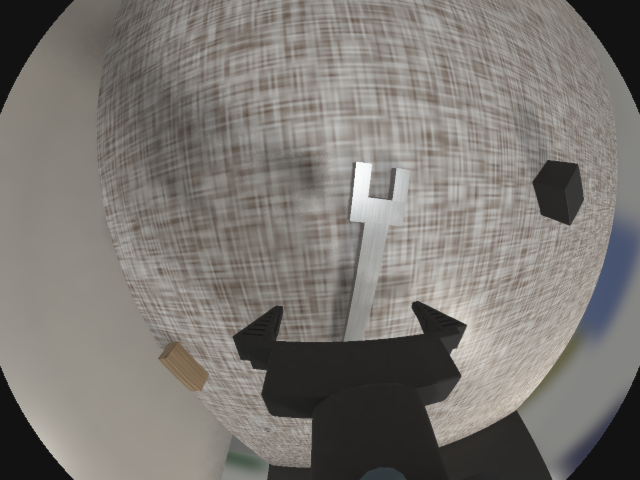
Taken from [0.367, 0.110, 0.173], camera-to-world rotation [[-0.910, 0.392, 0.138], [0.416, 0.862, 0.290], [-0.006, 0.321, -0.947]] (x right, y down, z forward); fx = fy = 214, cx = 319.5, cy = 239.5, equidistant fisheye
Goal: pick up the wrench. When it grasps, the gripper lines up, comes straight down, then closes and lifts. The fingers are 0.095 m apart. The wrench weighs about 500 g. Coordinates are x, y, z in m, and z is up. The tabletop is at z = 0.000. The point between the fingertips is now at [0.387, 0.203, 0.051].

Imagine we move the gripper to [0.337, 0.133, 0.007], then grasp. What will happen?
It swings in the fingers, since they grip too far from its center of mass.
